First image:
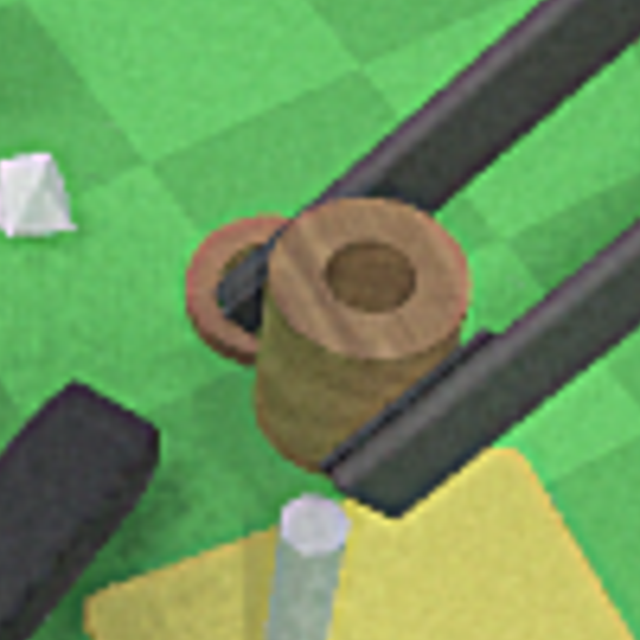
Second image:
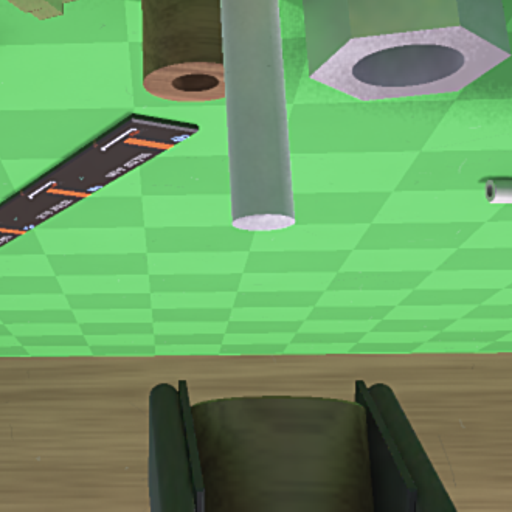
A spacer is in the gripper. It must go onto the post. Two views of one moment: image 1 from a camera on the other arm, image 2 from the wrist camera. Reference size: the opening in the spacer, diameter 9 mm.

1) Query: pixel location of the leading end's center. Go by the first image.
(346, 404)
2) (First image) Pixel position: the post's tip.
(314, 524)
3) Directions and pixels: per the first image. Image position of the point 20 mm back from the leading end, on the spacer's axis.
(369, 280)
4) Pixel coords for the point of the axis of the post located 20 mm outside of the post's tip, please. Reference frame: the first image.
(329, 424)
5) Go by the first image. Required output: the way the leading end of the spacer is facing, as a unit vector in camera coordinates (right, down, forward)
[-0.04, 0.46, 0.88]
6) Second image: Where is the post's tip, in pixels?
(263, 222)
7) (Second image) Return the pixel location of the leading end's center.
(276, 407)
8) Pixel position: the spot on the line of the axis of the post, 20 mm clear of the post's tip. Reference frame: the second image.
(274, 391)
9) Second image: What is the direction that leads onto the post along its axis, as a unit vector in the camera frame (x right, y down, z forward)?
[0.00, -0.92, 0.39]
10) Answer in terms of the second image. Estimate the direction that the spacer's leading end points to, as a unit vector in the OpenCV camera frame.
[0.02, -0.91, 0.42]
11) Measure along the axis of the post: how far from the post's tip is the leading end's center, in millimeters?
22.0 mm
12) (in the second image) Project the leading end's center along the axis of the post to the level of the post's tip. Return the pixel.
(263, 218)
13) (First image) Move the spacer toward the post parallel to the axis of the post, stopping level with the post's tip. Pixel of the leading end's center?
(327, 517)
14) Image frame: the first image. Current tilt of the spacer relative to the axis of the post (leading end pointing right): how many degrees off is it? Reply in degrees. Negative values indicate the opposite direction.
-1
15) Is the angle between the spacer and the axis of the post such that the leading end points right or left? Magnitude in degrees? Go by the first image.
Left, 1°
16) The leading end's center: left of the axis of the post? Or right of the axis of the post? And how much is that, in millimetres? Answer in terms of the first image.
Right, 1.4 mm
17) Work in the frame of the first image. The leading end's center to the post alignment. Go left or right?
Left
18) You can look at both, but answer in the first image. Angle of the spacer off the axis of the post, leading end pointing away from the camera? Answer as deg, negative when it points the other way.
-2
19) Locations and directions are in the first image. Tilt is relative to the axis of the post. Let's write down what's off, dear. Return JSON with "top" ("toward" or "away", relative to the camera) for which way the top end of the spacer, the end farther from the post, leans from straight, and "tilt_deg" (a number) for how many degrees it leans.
{"top": "away", "tilt_deg": 2}
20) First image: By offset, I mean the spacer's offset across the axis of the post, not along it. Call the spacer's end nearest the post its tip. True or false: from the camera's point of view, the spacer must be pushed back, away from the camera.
False
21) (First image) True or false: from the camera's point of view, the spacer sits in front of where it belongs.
False
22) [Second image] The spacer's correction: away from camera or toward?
Away from the camera.
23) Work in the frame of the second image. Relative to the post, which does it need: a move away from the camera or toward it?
away
